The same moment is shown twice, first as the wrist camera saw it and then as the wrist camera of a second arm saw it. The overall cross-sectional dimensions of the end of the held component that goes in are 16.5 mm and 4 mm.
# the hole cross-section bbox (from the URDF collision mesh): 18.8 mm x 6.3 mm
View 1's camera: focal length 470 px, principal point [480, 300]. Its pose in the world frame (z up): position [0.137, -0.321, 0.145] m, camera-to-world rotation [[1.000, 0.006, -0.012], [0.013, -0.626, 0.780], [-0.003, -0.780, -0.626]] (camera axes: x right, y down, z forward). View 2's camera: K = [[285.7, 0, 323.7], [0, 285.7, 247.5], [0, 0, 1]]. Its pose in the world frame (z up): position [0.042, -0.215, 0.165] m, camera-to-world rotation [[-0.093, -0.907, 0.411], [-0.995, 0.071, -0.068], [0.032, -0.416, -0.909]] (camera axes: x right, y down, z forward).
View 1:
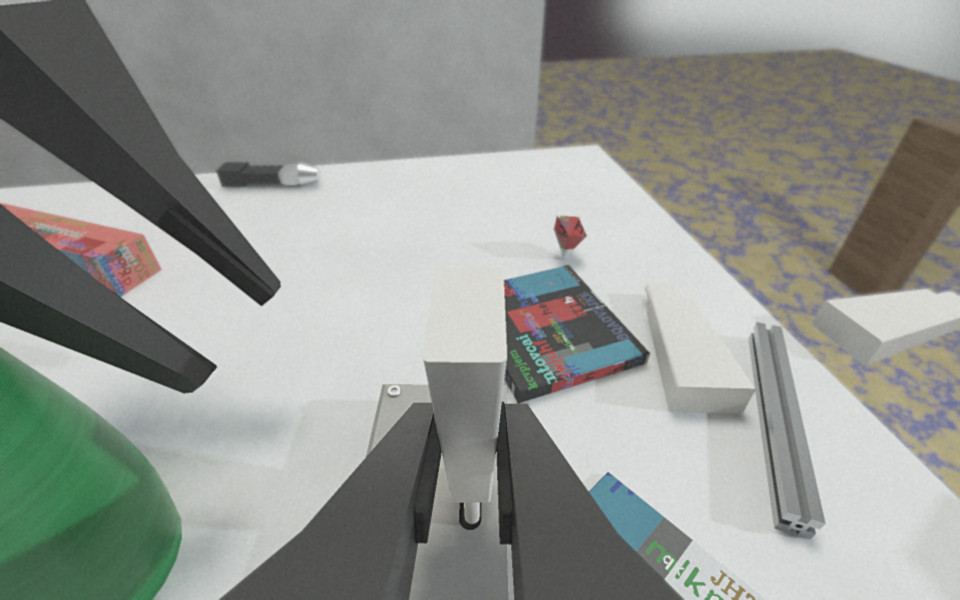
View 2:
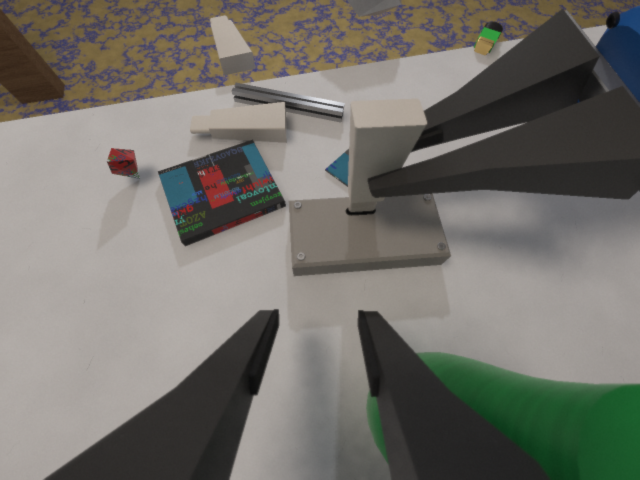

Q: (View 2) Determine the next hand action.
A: It's lined up and straight, so slide it straight in.
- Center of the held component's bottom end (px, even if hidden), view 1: [472, 496]
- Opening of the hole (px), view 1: [470, 497]
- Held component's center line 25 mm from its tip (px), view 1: [471, 444]
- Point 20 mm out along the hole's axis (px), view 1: [469, 457]
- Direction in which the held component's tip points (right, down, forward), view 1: [0.01, 0.78, 0.62]
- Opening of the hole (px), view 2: [360, 210]
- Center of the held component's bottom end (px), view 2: [361, 208]
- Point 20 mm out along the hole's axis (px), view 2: [366, 191]
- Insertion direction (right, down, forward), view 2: [-0.03, 0.42, 0.91]
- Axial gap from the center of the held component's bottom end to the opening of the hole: 0.001 m
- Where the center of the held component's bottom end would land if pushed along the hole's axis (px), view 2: [361, 209]
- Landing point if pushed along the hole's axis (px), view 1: [472, 498]
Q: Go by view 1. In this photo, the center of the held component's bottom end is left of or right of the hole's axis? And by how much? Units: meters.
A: 0.001 m right
